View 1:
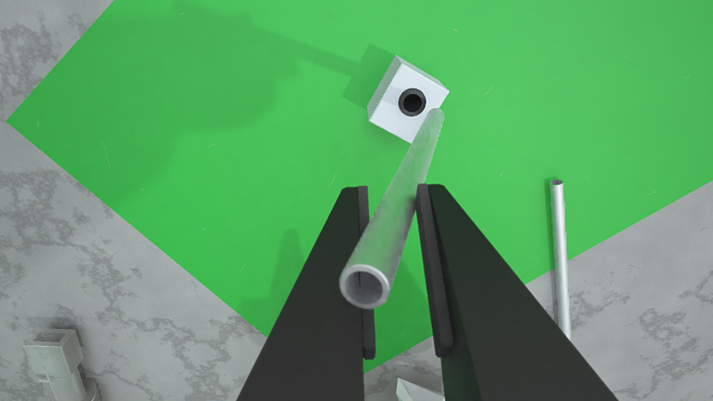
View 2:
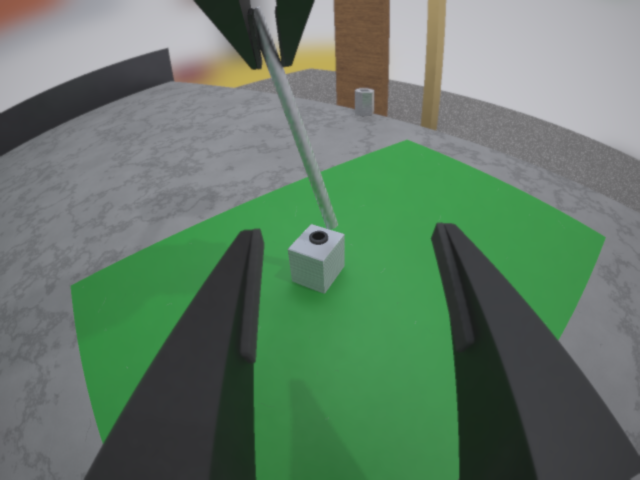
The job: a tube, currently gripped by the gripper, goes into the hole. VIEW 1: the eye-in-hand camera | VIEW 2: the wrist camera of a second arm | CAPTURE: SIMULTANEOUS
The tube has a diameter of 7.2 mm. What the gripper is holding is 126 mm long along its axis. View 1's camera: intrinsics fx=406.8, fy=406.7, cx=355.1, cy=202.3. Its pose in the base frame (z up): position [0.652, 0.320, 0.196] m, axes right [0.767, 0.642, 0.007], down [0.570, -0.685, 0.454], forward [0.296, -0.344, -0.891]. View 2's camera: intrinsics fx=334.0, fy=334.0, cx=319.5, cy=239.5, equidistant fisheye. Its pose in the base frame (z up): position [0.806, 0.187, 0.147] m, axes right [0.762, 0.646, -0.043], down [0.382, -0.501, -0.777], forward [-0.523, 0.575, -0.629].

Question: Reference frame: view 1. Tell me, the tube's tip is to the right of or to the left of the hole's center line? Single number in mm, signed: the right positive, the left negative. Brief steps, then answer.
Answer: Leading end at [435, 116], hole at [412, 103]
Gap along the axis ≈ 10.0 mm
Pushed straight in, it lands at [431, 110]
Its miss has a component of 19.5 px to the right
Scale that way ≈ 2.31 px/mm
Offset = 19.5 / 2.31 = 8.4 mm
Answer: 8.4
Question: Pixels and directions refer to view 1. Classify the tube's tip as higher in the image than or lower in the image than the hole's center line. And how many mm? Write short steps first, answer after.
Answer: Leading end at [435, 116], hole at [412, 103]
Gap along the axis ≈ 10.0 mm
Pushed straight in, it lands at [431, 110]
Its miss has a component of 7.6 px toward the bottom of the picture
Scale that way ≈ 2.31 px/mm
Offset = 7.6 / 2.31 = 3.3 mm
Answer: 3.3 mm lower
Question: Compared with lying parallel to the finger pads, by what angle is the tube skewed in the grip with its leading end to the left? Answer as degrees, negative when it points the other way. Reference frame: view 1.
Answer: -15
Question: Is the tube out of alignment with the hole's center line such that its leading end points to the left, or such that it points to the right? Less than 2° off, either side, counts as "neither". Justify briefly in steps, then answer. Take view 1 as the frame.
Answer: Leading end at [435, 116]
50 mm back along its center line: [422, 147]
If it were straight, that would be at [465, 160]
The difference has a component of 43.0 px to the left
At about 3.29 px/mm, that's 43.0 / 3.29 = 13.1 mm
Its rear end leans asin(13.1 / 50) = 15° that way, so its leading end points to the right
Answer: Right
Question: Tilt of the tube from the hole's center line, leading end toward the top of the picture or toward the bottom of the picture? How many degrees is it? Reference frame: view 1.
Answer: 4° down
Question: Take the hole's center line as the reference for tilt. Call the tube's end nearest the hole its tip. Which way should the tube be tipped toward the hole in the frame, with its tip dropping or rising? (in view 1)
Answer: rising
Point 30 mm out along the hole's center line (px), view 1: [423, 122]
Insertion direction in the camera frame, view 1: [-0.01, -0.45, 0.89]
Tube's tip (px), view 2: [332, 225]
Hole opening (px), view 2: [318, 236]
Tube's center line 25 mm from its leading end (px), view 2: [319, 189]
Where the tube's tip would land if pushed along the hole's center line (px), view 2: [332, 239]
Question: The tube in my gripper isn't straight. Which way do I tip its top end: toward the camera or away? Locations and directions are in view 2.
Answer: Toward the camera.
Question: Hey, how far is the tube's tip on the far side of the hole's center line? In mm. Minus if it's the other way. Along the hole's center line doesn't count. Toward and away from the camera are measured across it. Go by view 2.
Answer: -3.4
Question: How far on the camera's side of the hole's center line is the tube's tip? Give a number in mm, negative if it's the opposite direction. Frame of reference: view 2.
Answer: 3.4
